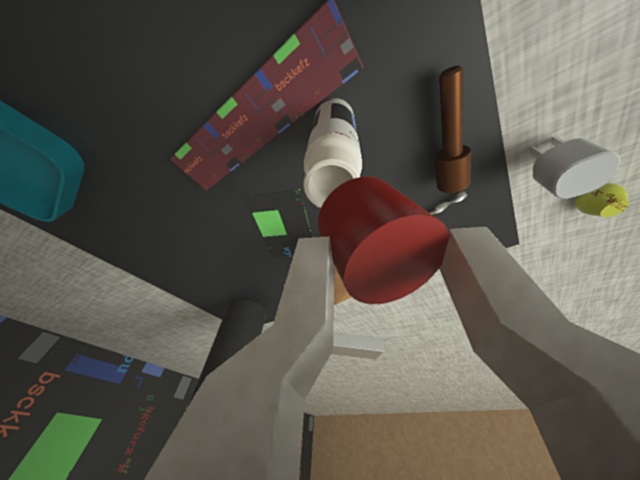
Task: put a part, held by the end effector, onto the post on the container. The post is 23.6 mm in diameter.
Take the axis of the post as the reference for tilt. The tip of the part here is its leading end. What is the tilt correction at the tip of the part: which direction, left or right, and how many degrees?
Right, 19°

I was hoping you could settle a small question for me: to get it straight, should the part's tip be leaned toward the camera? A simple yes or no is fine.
Yes

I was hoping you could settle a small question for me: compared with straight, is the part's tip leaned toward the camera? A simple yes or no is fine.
No

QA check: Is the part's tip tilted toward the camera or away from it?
The tip is tilted 7° away from the camera.

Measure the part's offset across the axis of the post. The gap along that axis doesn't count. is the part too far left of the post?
no

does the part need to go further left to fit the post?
yes

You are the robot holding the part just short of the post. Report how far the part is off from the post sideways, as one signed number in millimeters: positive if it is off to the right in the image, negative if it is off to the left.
+9 mm
